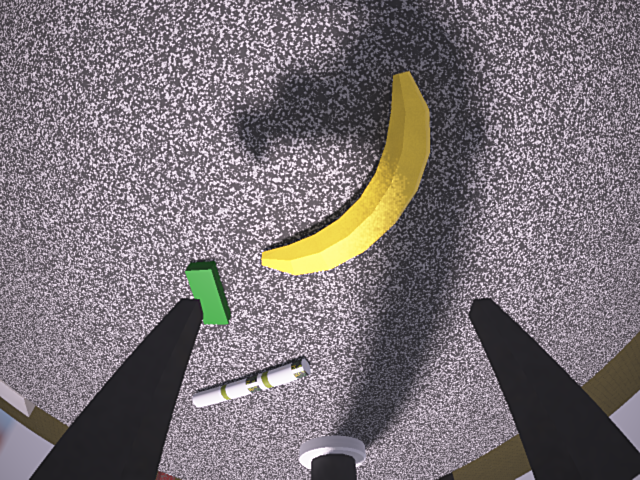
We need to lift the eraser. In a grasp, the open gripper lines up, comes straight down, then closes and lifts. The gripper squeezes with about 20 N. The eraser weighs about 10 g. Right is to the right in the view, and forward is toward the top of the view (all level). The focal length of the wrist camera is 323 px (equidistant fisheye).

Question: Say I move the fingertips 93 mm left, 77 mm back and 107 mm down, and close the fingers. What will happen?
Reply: It's held firmly, and lifts cleanly.

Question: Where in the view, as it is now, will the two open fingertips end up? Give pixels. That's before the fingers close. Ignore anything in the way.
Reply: [152, 290] and [269, 295]

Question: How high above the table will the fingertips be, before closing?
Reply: 4 mm

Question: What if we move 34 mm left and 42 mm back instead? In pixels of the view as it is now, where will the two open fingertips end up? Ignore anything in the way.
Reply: [155, 371] and [371, 382]

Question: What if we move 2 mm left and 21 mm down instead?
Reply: [210, 273] and [447, 274]
